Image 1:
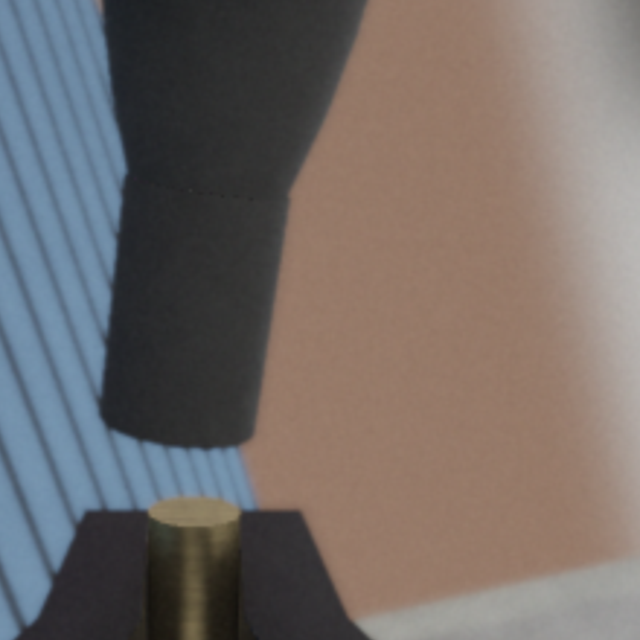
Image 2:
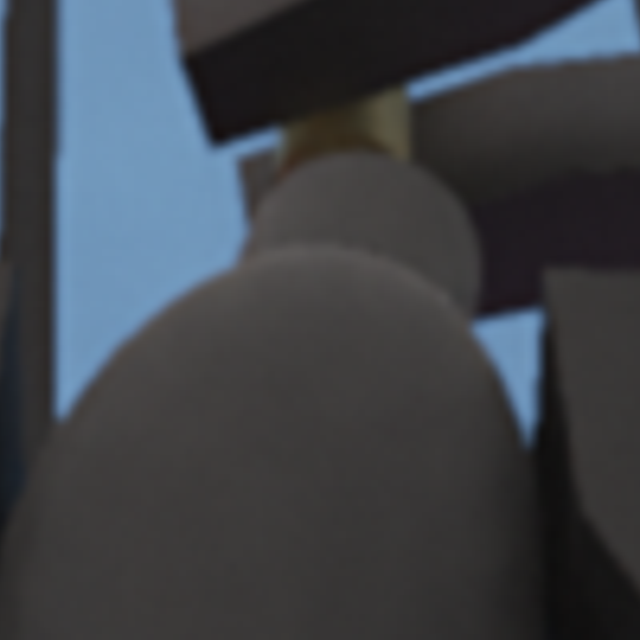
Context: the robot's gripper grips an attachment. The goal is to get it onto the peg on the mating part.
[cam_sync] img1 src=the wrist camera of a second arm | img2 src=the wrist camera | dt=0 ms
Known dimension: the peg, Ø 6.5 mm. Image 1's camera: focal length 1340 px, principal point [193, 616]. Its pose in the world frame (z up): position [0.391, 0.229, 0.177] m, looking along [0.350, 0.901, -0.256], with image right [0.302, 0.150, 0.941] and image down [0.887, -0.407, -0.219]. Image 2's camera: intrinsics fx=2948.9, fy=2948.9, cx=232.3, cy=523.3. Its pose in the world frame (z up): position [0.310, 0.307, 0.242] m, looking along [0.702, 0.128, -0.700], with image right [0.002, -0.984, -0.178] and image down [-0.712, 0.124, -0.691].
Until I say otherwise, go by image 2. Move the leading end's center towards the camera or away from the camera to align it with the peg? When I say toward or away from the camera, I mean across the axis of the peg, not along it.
towards
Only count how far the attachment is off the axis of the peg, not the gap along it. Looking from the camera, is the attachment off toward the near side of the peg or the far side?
Far side
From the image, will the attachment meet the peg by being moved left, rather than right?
Yes
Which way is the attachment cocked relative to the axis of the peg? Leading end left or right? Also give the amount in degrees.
right, 3.5°
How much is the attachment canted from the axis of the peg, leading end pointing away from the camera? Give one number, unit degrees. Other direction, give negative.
6.1
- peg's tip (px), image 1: [194, 510]
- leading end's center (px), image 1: [176, 427]
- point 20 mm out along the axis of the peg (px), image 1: [197, 217]
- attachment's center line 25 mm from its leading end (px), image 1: [228, 30]
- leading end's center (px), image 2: [361, 266]
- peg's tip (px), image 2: [340, 195]
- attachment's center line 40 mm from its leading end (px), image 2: [270, 604]
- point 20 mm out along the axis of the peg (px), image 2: [328, 371]
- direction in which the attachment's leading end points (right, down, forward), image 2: [0.11, -0.36, 0.93]
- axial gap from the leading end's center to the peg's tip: 6.3 mm
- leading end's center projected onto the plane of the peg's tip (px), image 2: [363, 215]
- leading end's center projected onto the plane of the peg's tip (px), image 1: [175, 514]
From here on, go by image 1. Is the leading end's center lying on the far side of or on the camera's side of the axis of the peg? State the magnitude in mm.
camera's side, 0.8 mm
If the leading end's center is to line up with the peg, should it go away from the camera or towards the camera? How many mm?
away, 0.8 mm
